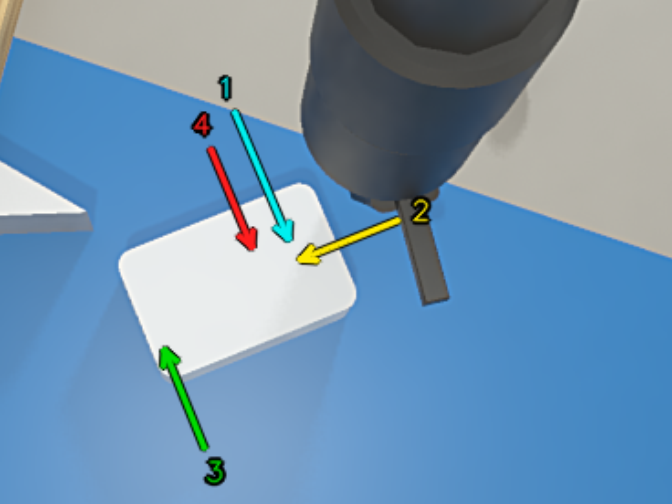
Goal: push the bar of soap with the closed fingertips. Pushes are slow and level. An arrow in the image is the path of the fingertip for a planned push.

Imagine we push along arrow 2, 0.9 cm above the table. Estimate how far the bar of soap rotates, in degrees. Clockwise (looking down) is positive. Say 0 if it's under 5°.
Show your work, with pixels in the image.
The push goes from (397, 220) to (300, 259).
In the image, it goes mostly left.
The center of mass is at (236, 285).
The push's line passes through the center of mass.
Pushing left, through the center of mass, slides it with almost no turn.
Answer: 0
